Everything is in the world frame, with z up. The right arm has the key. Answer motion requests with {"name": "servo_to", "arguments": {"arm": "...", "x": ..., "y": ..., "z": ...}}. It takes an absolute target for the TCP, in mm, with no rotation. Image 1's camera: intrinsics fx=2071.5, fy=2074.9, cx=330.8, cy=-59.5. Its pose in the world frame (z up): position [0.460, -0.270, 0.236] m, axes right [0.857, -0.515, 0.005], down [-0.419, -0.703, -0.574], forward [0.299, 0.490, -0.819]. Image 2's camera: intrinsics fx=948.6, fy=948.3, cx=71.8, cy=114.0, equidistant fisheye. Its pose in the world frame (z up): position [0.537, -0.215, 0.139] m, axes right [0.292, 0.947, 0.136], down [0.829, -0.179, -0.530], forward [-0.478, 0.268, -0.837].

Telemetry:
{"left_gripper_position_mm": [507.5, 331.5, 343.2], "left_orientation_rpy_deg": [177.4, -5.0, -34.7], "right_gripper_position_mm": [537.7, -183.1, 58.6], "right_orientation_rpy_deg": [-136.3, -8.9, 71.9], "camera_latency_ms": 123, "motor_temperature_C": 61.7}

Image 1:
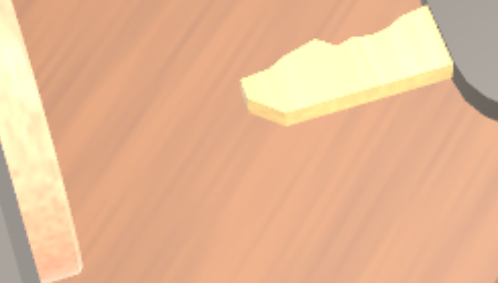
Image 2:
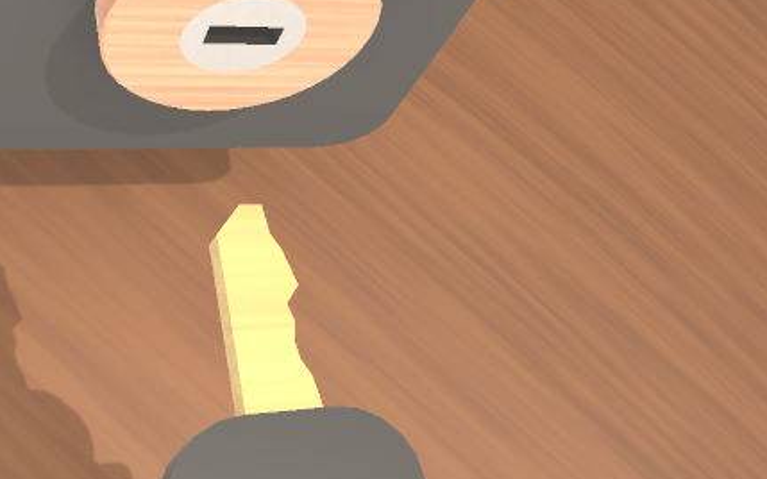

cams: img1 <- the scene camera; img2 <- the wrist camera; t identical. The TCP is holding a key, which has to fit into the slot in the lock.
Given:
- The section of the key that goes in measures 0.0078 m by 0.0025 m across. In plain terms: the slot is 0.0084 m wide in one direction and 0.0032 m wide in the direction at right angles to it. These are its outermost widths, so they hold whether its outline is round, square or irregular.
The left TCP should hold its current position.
{"name": "servo_to", "arguments": {"arm": "left", "x": 507.5, "y": 331.5, "z": 343.2}}
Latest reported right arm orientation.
[-136.3, -8.9, 71.9]
